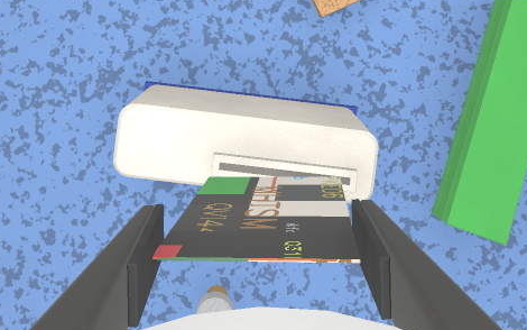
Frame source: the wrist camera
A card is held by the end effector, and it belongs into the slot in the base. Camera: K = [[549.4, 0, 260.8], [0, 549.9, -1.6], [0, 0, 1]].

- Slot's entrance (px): (284, 173)
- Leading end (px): (273, 177)
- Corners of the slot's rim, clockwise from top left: (219, 162), (350, 177), (349, 185), (218, 169)
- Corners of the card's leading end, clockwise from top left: (212, 176), (336, 176), (336, 179), (212, 178)
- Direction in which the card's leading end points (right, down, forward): [0.08, 0.08, 0.99]
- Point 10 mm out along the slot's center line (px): (286, 181)
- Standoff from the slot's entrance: 8 mm
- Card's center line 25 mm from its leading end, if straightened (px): (276, 199)
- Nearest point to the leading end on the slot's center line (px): (285, 179)

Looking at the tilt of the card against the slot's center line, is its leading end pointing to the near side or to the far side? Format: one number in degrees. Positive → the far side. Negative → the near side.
4.9

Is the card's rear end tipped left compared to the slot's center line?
Yes

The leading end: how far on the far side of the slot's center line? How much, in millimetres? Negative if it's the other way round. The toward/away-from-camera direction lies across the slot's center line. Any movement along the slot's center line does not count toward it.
-1

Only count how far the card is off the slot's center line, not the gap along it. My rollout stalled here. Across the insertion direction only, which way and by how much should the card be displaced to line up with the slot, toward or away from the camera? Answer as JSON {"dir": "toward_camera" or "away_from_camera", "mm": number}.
{"dir": "away_from_camera", "mm": 1}

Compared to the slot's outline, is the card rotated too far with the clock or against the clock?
against

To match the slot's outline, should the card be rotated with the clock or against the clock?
with
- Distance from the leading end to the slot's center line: 5 mm
